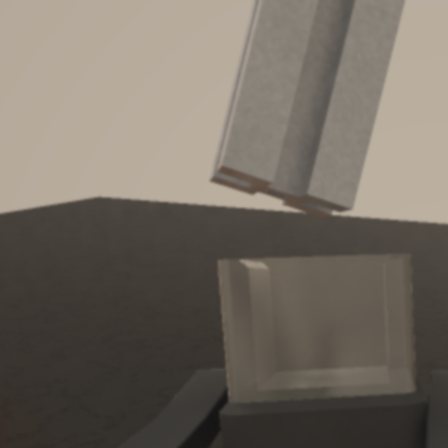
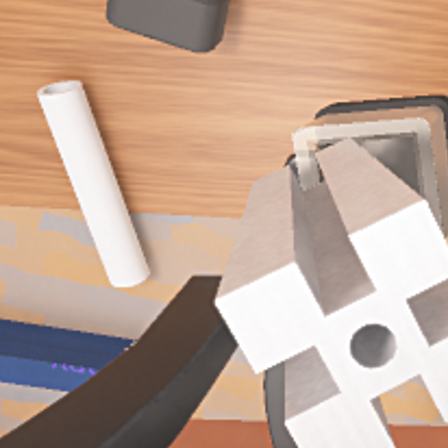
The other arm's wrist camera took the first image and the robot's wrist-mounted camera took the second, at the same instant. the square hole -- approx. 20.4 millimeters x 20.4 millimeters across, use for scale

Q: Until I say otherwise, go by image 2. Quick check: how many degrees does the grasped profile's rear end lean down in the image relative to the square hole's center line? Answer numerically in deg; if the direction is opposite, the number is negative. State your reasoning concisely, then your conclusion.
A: Leading end at (325,204)
50 mm back along its center line: (339,245)
If it were straight, that would be at (240,279)
The difference has a component of 29.4 px up in the image
At about 6.57 px/mm, that's 29.4 / 6.57 = 4.5 mm
Its rear end leans asin(4.5 / 50) = 5° that way, so its leading end points down in the image
=> -5
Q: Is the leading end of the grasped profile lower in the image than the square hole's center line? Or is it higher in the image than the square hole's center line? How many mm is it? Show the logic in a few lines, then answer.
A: Leading end at (325,204), square hole at (369,190)
Gap along the axis ≈ 10.6 mm
Pushed straight in, it lands at (338,193)
Its miss has a component of 3.2 px down in the image
Scale that way ≈ 4.73 px/mm
Offset = 3.2 / 4.73 = 0.7 mm
=> 0.7 mm lower
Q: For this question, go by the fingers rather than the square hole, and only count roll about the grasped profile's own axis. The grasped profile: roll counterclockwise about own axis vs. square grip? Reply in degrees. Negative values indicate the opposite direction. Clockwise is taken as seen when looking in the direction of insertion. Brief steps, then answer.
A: Across its leading end, its midline runs from (278,227) to (372,183)
Square in the fingers, that would run from (272,205) to (377,204)
So it's rolled about 26° counterclockwise
=> +26
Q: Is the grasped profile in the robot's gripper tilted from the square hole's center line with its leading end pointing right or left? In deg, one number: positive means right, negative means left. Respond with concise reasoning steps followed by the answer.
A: Leading end at (325,204)
50 mm back along its center line: (339,245)
If it were straight, that would be at (240,279)
The difference has a component of 97.6 px right
At about 6.83 px/mm, that's 97.6 / 6.83 = 14.3 mm
Its rear end leans asin(14.3 / 50) = 17° that way, so its leading end points left
=> -17
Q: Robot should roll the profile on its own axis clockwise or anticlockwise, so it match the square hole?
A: clockwise
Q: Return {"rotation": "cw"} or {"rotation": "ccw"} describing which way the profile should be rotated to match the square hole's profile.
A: {"rotation": "cw"}
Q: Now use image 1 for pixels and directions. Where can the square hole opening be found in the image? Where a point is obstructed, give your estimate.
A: (322,259)
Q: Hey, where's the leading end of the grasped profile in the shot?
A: (278,194)
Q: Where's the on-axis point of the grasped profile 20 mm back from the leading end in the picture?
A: (307,75)
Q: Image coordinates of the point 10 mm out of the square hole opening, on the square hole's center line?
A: (318,198)
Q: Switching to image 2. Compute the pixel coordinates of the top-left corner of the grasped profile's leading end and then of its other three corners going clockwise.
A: (253,181), (349,137), (394,227), (302,272)
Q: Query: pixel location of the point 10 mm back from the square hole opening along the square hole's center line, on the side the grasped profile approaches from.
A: (358,200)
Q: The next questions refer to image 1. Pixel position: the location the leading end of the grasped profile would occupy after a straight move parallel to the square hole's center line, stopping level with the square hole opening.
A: (282,260)
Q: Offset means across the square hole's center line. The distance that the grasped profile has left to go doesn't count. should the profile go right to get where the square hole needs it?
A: yes
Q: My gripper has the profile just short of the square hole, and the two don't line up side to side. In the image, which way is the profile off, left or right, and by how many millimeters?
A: Left, 6.4 mm
